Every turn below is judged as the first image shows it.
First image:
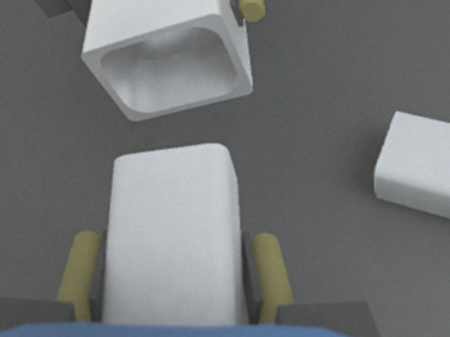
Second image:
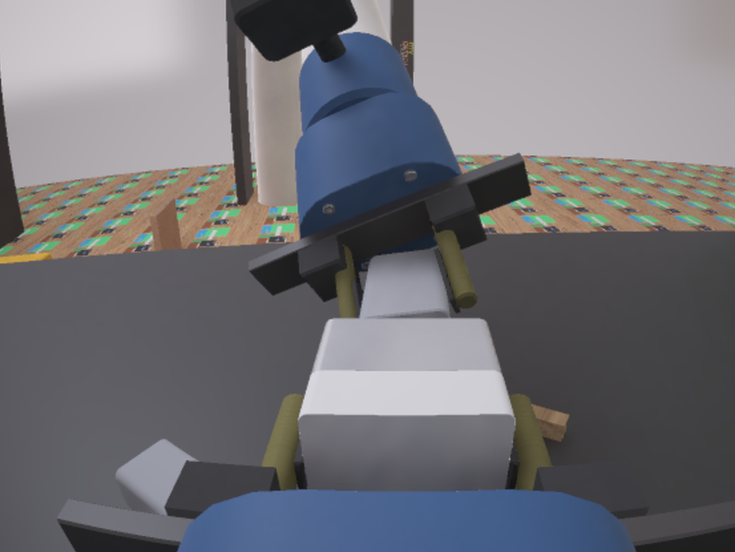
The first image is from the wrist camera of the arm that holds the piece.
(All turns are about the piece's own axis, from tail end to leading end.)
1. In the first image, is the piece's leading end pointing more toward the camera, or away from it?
Away

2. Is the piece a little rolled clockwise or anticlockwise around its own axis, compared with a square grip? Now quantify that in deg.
15 deg anticlockwise
